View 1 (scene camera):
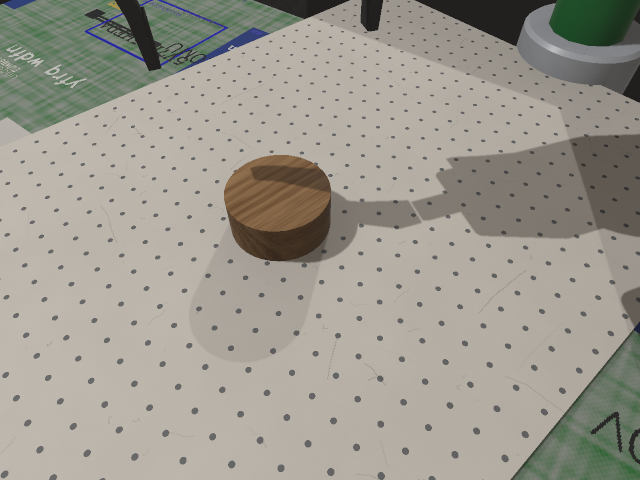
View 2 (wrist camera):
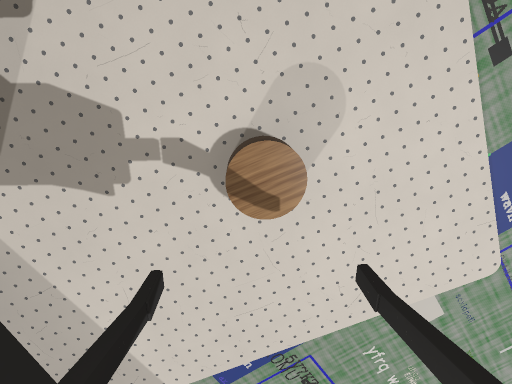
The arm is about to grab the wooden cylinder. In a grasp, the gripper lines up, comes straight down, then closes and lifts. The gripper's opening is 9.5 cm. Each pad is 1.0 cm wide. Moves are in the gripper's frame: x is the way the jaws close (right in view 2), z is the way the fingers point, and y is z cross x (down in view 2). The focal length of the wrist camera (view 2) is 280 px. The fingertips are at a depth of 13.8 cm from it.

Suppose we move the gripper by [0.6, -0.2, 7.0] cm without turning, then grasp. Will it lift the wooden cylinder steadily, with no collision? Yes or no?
No

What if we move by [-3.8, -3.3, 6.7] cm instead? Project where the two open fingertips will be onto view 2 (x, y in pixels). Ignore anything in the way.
[126, 176] and [269, 175]

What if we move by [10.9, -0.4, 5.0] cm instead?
[347, 222] and [482, 220]

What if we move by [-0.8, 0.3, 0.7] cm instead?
[152, 276] and [336, 270]

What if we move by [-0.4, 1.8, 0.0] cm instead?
[159, 309] and [345, 302]

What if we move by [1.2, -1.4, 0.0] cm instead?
[186, 251] and [383, 246]

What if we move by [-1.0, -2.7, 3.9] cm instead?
[158, 197] and [319, 195]

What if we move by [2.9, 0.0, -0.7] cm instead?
[224, 285] and [421, 279]
